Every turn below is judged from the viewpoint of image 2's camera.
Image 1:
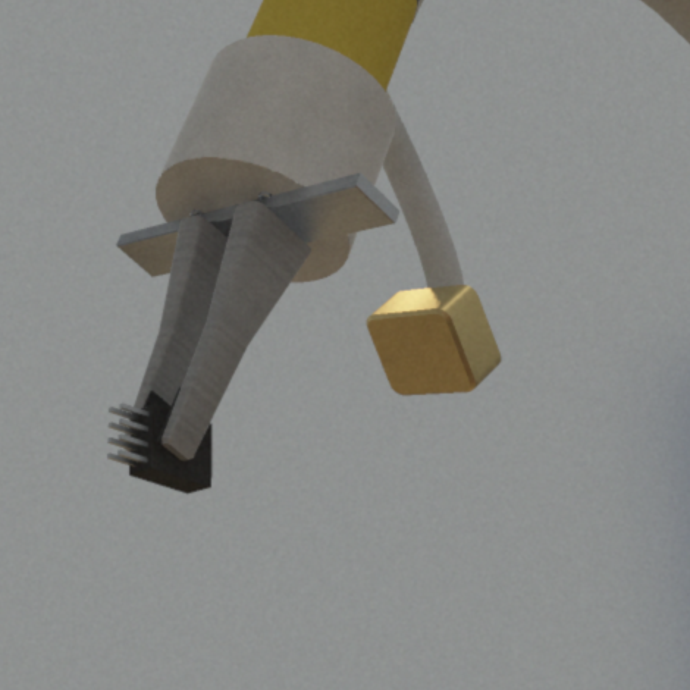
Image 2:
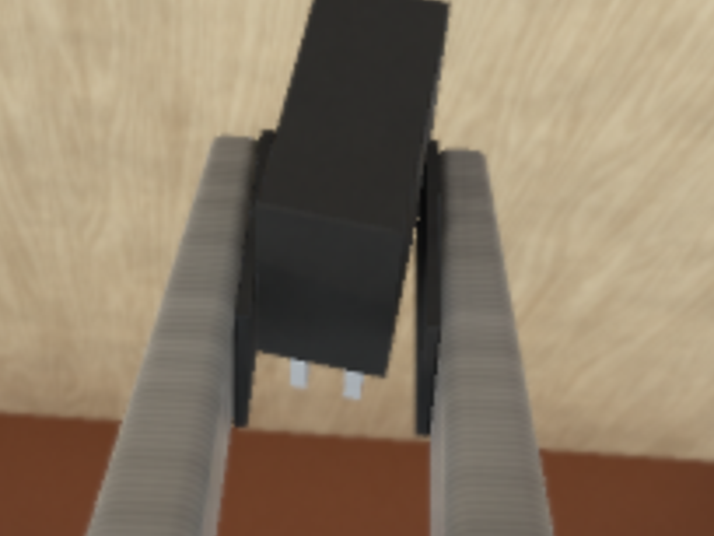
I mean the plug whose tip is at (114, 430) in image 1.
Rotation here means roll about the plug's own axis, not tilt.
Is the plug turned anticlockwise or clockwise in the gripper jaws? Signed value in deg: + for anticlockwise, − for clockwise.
-9

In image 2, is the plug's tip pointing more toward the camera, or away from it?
away

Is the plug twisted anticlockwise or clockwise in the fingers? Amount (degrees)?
clockwise, 9°
